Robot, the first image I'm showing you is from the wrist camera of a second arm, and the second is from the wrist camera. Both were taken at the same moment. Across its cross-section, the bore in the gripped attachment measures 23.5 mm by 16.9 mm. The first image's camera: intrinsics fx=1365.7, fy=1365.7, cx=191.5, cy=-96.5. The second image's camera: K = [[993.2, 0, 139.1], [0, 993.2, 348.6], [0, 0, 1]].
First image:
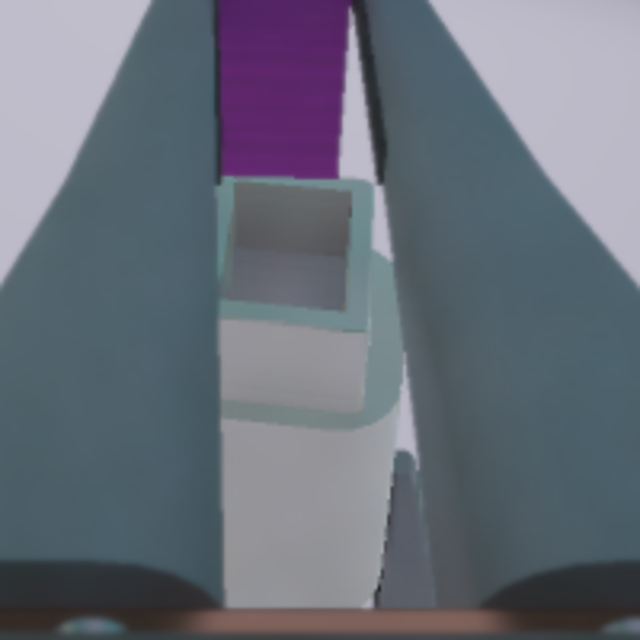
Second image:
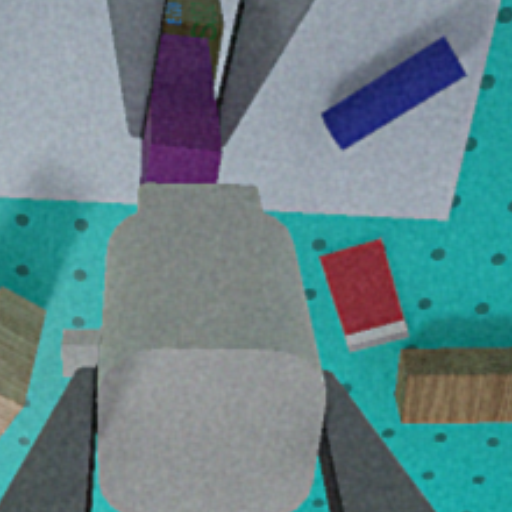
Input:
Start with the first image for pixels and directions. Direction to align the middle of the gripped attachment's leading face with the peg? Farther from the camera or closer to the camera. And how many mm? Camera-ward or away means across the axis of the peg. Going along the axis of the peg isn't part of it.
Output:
closer, 0.8 mm
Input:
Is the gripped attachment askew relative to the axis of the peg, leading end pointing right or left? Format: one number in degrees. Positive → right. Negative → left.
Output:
0.0
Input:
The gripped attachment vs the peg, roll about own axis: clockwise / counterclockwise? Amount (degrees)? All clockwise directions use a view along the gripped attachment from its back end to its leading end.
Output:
counterclockwise, 5.7°
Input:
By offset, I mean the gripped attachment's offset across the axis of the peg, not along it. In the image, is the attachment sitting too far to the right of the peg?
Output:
Yes
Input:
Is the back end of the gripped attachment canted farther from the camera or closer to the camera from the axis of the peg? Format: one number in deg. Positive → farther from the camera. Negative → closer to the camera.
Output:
0.0
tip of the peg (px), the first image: (274, 122)
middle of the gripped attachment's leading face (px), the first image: (288, 242)
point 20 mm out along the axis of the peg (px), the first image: (269, 237)
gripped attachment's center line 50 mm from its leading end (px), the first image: (275, 481)
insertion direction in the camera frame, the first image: [0.00, -0.87, -0.49]
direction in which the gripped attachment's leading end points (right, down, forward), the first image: [0.00, -0.87, -0.49]
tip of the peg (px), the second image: (179, 194)
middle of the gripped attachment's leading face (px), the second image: (195, 250)
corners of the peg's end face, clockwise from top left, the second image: (150, 144), (222, 152), (207, 241), (139, 234)
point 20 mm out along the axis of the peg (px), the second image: (182, 242)
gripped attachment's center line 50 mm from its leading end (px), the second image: (206, 416)
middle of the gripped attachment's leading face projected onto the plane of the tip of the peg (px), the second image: (191, 198)
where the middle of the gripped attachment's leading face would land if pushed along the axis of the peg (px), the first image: (294, 119)
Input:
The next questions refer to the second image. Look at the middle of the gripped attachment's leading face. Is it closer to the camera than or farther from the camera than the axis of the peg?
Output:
farther
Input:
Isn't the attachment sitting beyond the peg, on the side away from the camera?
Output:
Yes
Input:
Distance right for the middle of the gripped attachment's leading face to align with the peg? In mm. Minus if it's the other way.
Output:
-2.4
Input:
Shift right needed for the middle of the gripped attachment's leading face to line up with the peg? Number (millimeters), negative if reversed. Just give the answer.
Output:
-2.4
